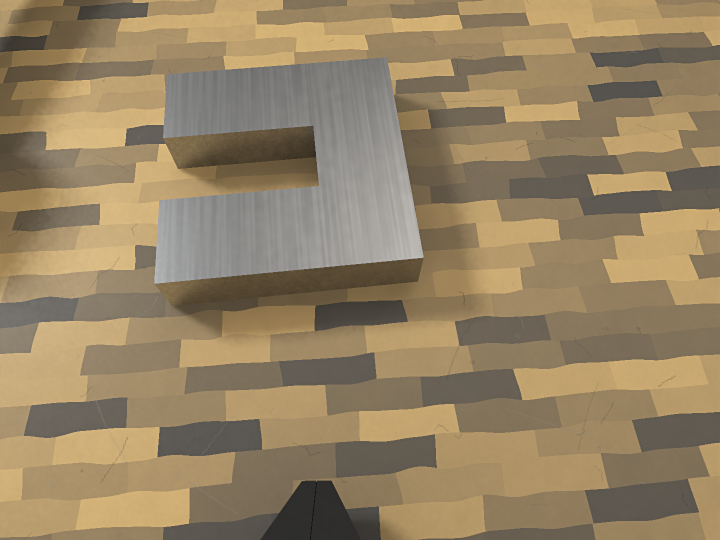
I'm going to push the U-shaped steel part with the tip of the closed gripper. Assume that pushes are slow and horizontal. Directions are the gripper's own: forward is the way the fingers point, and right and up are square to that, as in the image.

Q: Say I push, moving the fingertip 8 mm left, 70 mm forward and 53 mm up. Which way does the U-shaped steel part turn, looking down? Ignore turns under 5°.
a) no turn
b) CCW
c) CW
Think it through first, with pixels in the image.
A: The push goes from (318, 498) to (299, 212).
In the image, it goes mostly up.
The center of mass is at (296, 172). Projected to the push's height, it's at (297, 176).
The push's line passes through the center of mass.
Pushing up, through the center of mass, slides it with almost no turn.
Answer: a

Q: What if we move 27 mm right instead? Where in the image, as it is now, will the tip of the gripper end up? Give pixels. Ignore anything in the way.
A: (420, 497)

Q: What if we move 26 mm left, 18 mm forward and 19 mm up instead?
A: (224, 395)
